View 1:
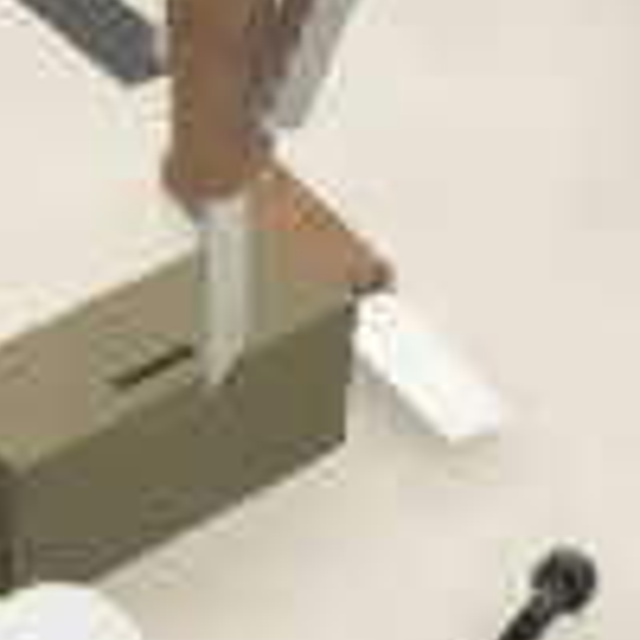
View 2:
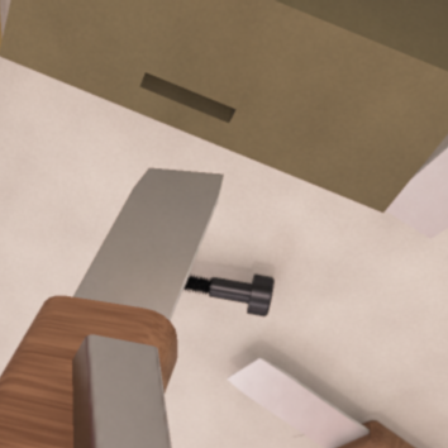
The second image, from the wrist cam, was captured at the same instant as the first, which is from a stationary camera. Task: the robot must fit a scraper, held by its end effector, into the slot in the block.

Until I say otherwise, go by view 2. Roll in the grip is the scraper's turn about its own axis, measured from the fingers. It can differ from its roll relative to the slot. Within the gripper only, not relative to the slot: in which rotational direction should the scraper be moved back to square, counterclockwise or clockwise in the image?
Clockwise
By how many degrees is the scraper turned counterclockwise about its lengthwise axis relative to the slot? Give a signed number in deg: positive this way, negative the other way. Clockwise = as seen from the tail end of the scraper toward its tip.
24
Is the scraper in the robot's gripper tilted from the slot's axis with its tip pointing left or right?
right
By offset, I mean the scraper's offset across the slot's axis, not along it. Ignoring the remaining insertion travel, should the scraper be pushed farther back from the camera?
No.
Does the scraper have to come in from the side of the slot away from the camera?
Yes
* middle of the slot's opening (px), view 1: (154, 367)
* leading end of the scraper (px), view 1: (225, 368)
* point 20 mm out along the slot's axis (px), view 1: (161, 276)
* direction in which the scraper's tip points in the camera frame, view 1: [-0.09, 0.78, 0.62]
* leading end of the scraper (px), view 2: (185, 172)
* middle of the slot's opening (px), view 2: (187, 98)
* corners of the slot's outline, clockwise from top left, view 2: (145, 72), (236, 109), (229, 123), (139, 86)
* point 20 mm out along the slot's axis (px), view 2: (169, 156)
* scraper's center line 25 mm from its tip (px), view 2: (149, 248)
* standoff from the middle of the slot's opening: 4.7 mm
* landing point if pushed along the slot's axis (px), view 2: (189, 158)
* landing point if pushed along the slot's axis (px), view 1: (223, 389)
